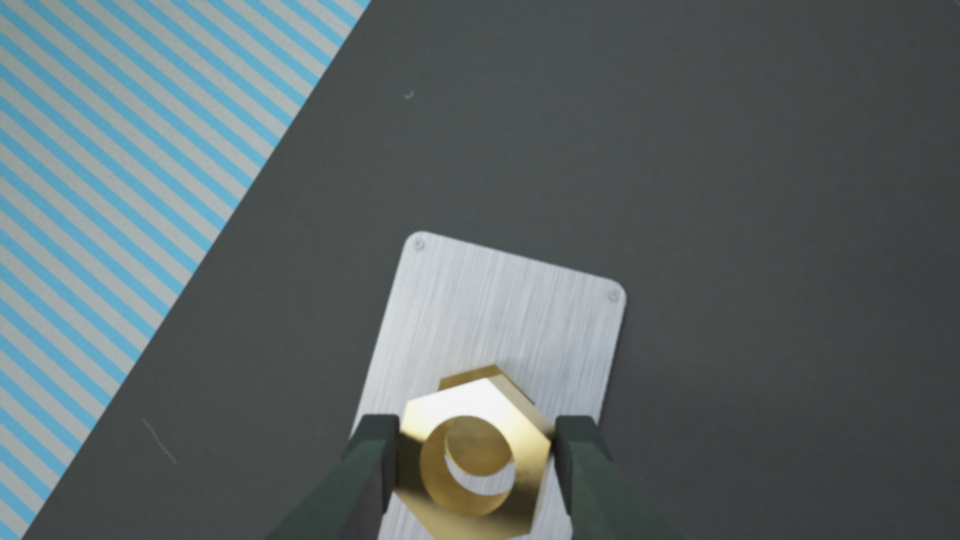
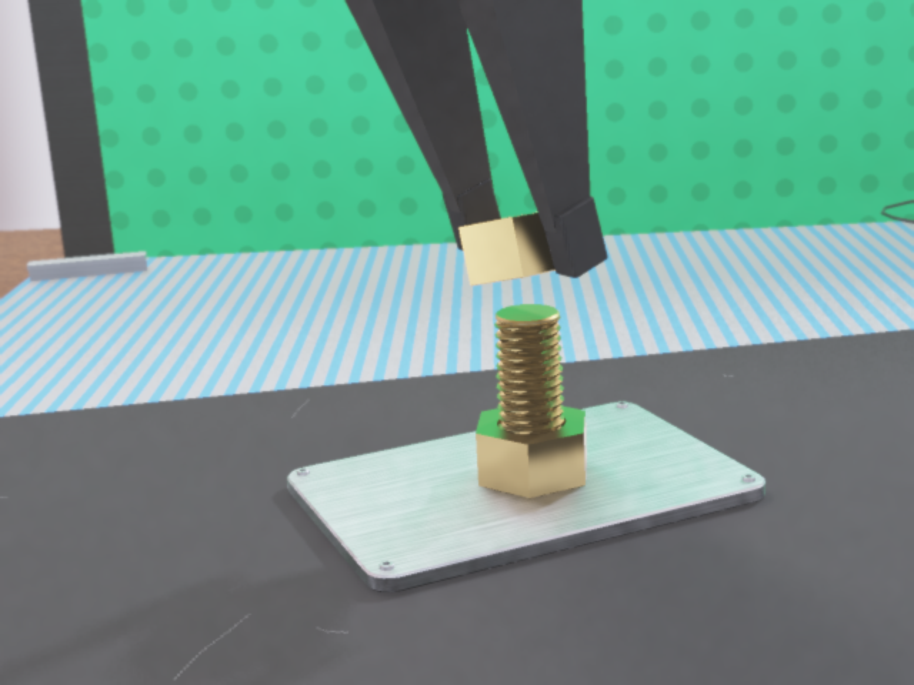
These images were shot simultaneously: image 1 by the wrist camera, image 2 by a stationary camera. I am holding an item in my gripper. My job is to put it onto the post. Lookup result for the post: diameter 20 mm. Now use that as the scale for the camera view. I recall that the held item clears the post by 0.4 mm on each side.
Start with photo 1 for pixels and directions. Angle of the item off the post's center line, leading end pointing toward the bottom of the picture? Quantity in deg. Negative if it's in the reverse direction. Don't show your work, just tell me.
1
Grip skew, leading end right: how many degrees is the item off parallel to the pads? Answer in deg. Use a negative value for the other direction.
14
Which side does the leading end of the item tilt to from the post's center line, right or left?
Right
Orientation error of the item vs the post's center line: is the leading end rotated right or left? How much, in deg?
Right, 14 deg
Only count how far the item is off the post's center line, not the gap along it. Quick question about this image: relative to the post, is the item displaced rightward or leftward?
It's displaced rightward.
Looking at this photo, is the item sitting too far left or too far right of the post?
It's sitting too far right.
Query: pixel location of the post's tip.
[481, 439]
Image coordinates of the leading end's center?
[485, 449]
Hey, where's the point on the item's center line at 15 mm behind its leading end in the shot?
[469, 462]
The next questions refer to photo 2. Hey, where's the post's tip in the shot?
[527, 312]
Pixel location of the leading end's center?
[527, 273]
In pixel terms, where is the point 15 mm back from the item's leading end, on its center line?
[517, 223]
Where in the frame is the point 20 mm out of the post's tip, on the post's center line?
[524, 245]
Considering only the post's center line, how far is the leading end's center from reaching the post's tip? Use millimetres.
11.8 mm
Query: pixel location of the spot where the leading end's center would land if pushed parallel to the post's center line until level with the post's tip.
[529, 312]
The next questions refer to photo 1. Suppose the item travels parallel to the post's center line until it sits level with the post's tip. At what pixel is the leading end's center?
[484, 440]
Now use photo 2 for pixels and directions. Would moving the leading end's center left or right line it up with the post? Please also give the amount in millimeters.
Left, 0.6 mm
